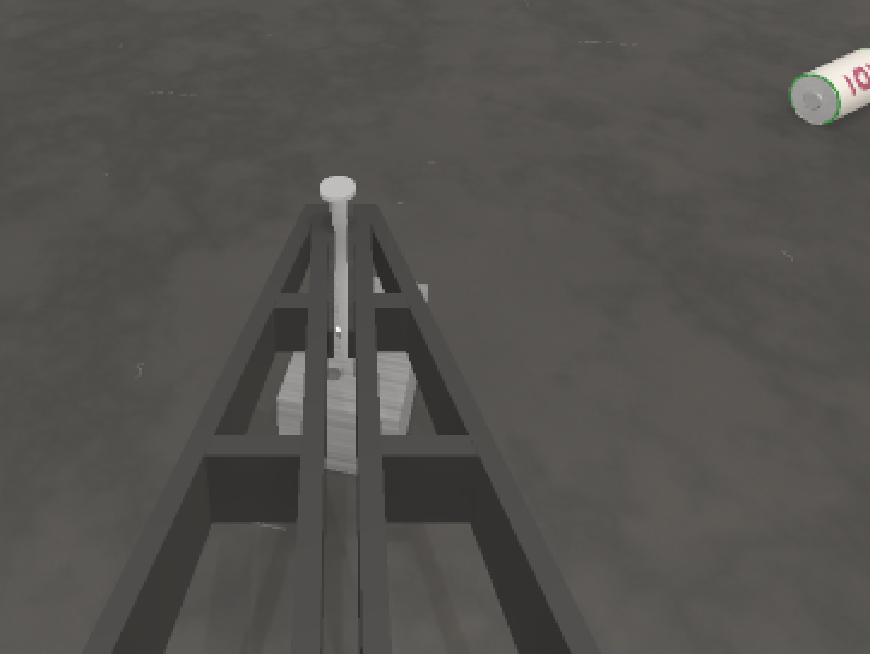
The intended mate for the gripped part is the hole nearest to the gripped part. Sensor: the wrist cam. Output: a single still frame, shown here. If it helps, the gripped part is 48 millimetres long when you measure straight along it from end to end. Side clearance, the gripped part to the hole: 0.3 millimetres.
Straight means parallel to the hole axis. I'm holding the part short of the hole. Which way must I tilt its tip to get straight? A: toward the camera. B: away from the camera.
A
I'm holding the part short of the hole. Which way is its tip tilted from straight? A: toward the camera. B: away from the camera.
B
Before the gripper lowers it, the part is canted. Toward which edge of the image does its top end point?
Left
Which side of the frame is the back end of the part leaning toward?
Left
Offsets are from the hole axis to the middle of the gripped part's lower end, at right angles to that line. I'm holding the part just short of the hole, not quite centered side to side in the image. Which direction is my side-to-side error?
Rightward.
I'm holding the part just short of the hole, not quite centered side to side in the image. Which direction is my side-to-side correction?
Leftward.
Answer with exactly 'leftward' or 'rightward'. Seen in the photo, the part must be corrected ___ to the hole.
leftward
